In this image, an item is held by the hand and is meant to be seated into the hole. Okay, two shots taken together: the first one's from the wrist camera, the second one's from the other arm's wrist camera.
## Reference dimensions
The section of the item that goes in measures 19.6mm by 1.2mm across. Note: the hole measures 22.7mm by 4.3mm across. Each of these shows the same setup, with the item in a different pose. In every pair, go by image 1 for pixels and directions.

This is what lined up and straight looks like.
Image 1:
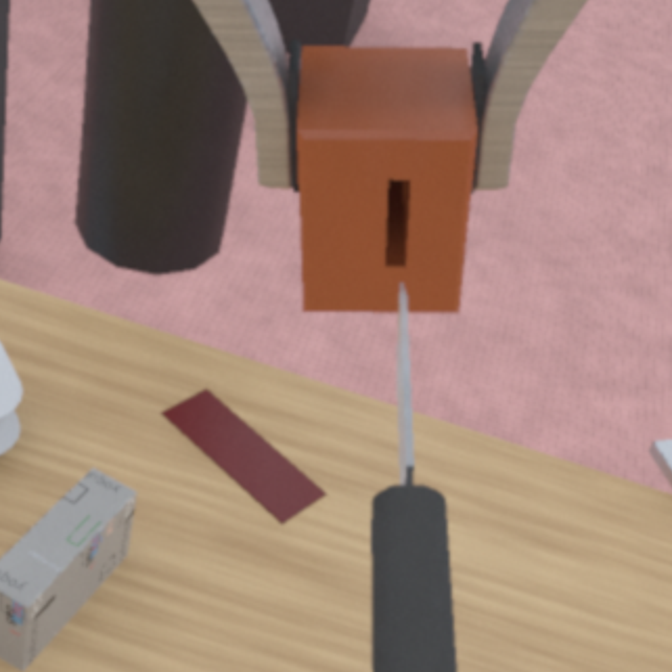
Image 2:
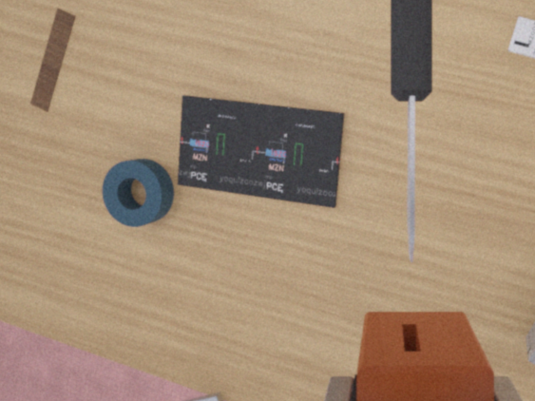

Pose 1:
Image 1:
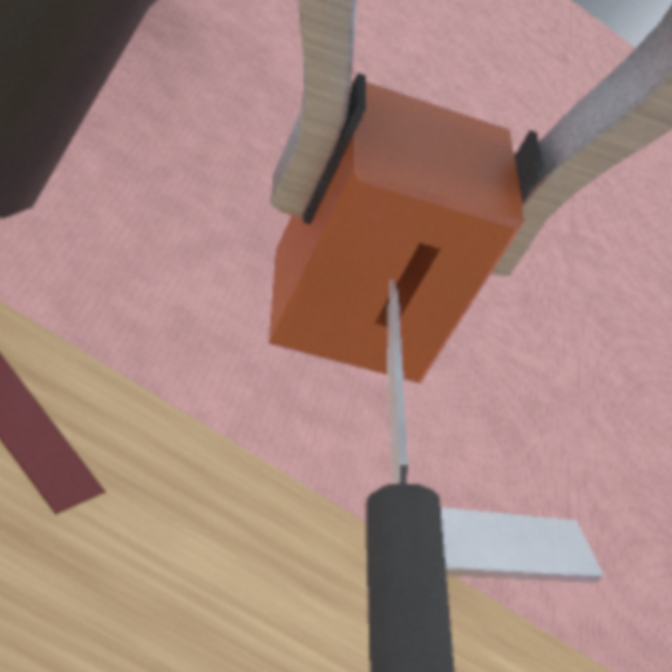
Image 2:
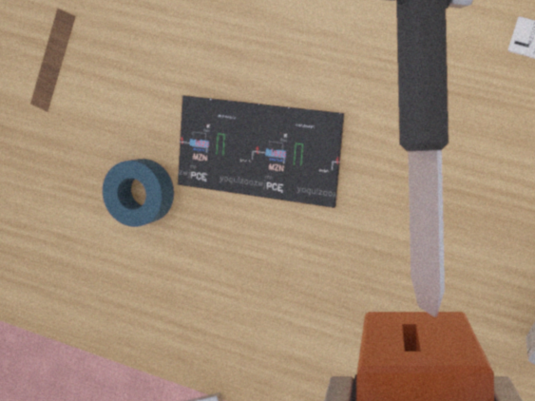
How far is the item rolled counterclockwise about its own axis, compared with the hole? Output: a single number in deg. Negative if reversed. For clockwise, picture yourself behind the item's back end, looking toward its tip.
21
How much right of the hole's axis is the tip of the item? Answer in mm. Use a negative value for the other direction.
-3.0
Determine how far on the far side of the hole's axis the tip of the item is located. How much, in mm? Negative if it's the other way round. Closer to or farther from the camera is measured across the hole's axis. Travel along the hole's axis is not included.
-4.1
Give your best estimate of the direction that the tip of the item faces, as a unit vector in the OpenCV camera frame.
[-0.02, -0.70, 0.71]

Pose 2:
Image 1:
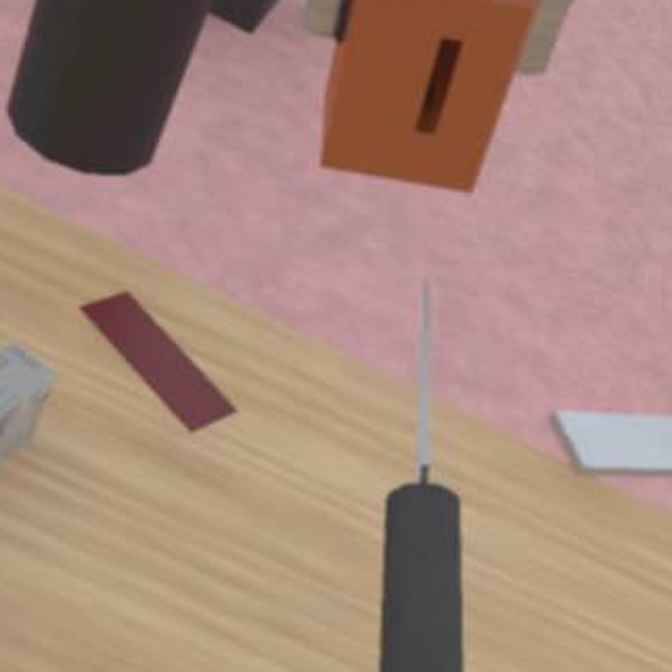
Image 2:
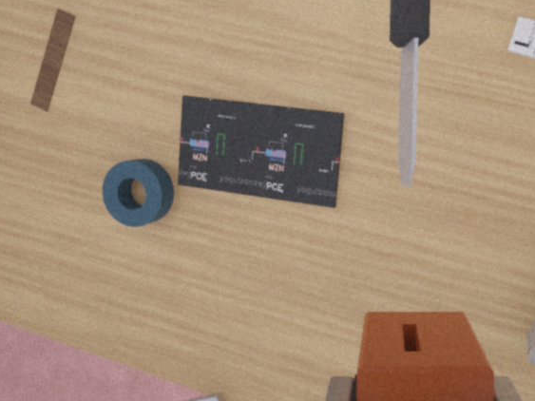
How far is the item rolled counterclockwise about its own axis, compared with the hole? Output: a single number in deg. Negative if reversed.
11
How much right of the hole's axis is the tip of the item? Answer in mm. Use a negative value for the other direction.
-4.0
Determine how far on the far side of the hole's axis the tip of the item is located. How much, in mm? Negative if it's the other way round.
17.7
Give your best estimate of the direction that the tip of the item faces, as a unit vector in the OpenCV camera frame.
[0.04, -0.70, 0.71]

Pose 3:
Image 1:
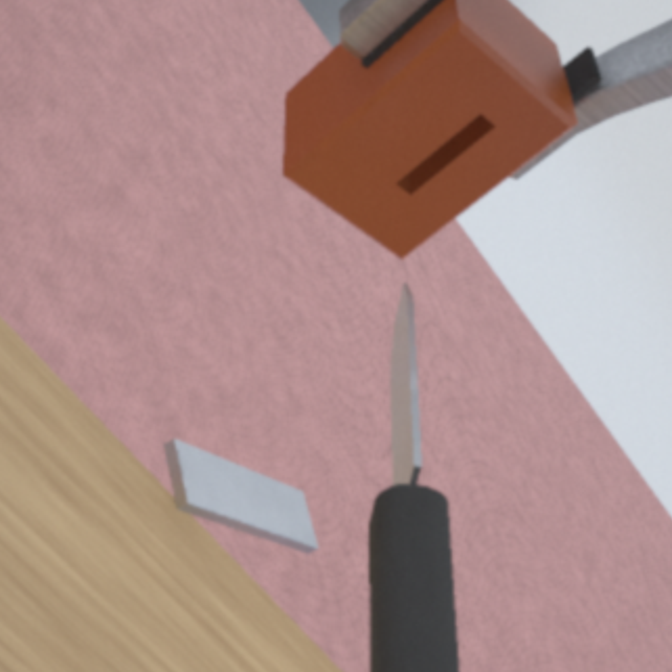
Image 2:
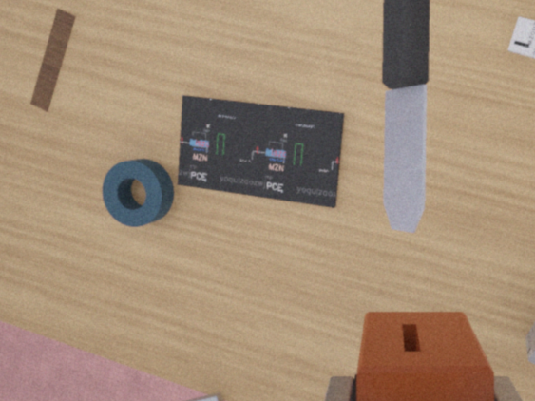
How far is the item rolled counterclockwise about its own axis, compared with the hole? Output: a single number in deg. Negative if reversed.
36
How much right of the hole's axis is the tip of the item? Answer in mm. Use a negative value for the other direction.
-11.0
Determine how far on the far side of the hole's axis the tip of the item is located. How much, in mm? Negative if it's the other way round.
11.6
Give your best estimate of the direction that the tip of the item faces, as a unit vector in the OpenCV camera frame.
[0.00, -0.70, 0.72]

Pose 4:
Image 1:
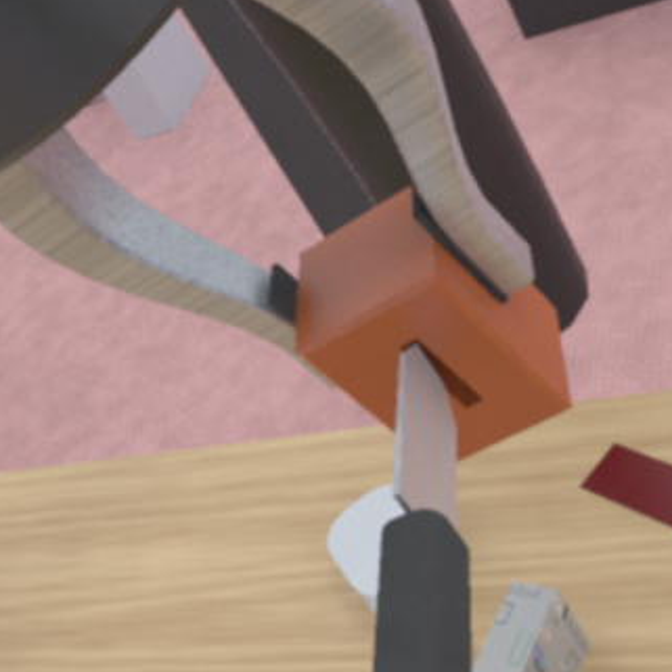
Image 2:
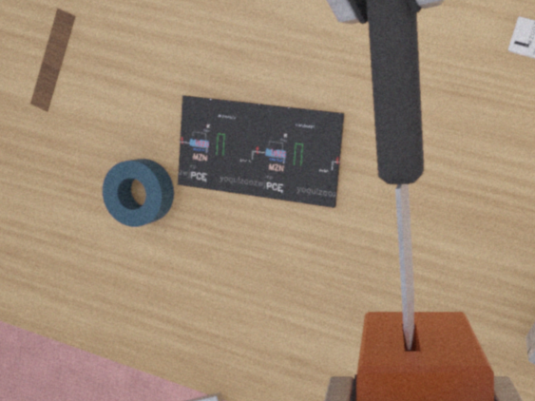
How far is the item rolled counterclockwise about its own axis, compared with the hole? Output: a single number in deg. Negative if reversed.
-8
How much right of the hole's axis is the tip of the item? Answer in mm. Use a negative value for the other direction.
-2.5
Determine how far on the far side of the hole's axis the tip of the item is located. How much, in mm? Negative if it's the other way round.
-4.2
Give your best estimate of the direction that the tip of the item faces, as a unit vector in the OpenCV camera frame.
[0.06, -0.56, 0.83]
